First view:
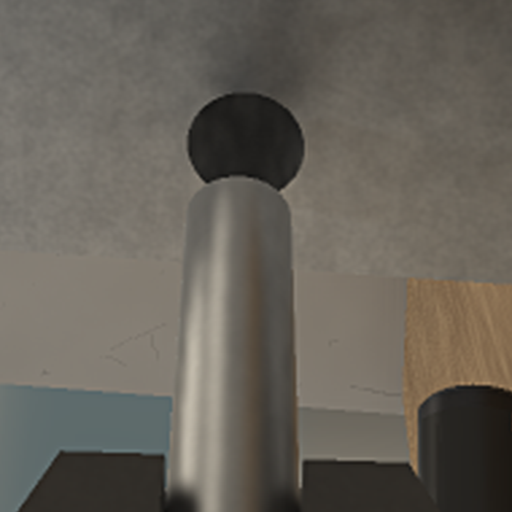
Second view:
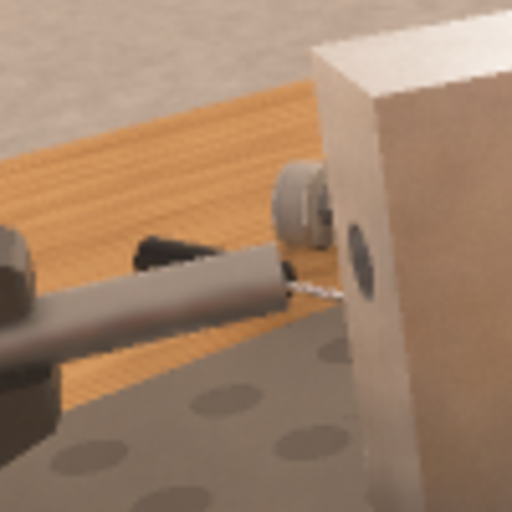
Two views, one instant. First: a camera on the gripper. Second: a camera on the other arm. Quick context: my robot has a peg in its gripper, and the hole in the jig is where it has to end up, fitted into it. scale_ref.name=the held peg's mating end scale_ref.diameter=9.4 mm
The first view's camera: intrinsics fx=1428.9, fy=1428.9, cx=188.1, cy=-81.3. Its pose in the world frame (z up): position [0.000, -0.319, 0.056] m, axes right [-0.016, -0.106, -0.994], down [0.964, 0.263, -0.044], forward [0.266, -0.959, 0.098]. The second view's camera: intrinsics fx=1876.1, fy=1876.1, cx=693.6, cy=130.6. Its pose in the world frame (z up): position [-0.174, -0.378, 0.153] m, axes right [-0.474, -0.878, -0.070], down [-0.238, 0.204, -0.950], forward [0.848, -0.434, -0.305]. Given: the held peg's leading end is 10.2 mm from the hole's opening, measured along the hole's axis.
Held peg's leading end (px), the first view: [238, 219]
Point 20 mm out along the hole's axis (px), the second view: [213, 296]
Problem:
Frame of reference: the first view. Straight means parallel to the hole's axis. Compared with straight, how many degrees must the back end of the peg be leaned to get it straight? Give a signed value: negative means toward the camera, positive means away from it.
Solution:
-9°
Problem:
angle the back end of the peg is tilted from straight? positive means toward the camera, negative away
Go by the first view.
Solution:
-9°
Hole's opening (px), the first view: [245, 146]
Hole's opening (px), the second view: [361, 262]
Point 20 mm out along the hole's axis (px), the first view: [228, 256]
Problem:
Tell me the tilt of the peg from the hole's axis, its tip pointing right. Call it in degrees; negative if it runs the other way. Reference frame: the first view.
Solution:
-5
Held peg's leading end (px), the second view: [282, 275]
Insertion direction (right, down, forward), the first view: [0.11, -0.30, 0.95]
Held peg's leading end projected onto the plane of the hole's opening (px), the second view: [357, 258]
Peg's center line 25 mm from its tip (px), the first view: [234, 439]
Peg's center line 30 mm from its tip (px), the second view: [51, 329]
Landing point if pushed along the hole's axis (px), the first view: [246, 165]
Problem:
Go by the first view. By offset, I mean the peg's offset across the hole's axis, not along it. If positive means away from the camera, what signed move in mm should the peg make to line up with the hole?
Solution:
-2.0 mm
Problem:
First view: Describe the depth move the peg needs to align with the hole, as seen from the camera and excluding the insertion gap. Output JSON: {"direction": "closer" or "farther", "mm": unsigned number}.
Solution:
{"direction": "closer", "mm": 2.0}
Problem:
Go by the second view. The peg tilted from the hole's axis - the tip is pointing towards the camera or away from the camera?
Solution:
Towards
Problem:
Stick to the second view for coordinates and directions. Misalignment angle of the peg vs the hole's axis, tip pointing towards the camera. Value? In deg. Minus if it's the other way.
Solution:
10
